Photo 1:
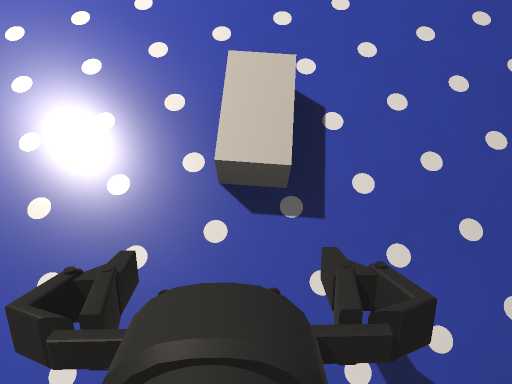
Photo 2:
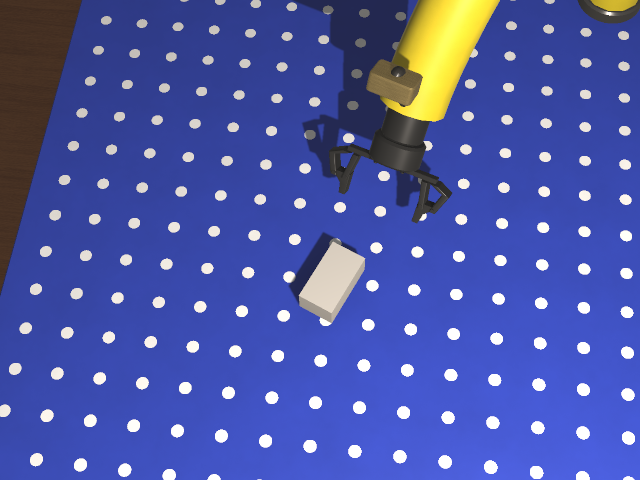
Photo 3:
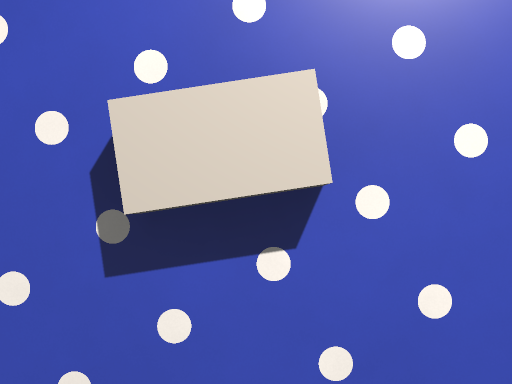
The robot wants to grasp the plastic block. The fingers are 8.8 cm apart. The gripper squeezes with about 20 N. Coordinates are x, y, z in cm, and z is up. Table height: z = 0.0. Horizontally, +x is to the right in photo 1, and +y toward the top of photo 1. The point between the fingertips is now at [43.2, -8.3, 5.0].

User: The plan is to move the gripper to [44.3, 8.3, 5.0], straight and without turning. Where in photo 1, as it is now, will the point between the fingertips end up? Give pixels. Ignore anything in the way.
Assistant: [253, 8]

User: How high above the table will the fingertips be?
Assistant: 5.0 cm

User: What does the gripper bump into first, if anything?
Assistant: Nothing

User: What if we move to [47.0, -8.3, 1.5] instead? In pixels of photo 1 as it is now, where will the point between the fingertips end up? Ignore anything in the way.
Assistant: [300, 277]

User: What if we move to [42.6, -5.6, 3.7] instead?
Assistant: [221, 219]

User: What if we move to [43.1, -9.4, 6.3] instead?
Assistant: [225, 283]

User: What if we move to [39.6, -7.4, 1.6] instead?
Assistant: [169, 261]

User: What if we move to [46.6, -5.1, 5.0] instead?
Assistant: [297, 203]

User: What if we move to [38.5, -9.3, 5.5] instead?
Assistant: [124, 285]

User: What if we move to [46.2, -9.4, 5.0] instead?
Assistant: [291, 288]
